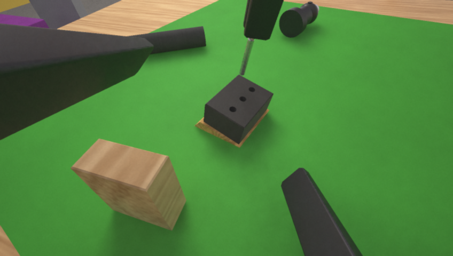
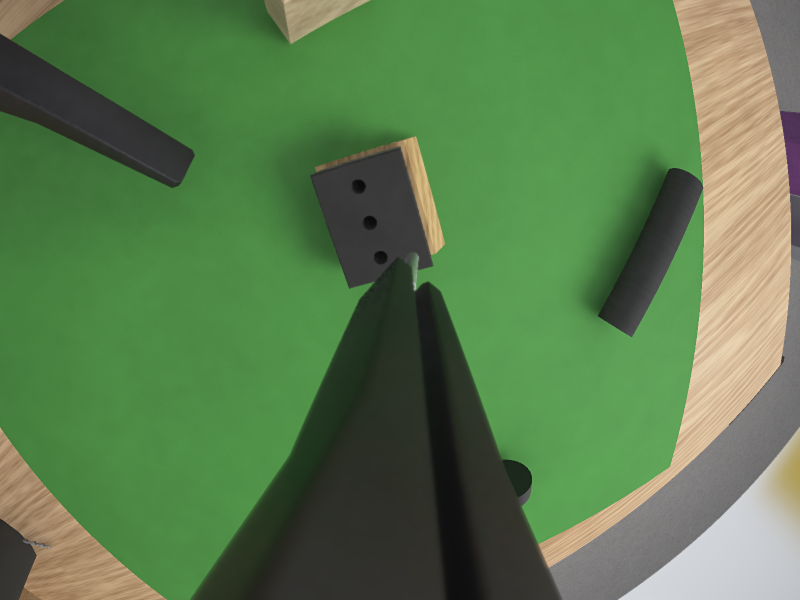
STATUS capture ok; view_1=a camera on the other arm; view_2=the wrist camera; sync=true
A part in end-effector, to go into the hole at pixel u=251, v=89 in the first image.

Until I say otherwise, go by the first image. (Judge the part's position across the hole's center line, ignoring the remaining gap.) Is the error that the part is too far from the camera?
Yes

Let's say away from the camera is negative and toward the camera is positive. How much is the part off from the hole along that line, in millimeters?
-3.8 mm

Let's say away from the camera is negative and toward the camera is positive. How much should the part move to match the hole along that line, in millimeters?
+3.8 mm

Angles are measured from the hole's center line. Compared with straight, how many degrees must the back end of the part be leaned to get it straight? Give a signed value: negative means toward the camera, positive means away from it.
+5°

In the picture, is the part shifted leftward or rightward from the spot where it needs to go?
It's shifted leftward.

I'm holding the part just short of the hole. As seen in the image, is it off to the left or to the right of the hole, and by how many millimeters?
To the left, 9.2 mm

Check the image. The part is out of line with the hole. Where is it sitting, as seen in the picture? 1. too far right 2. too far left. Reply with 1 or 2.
2
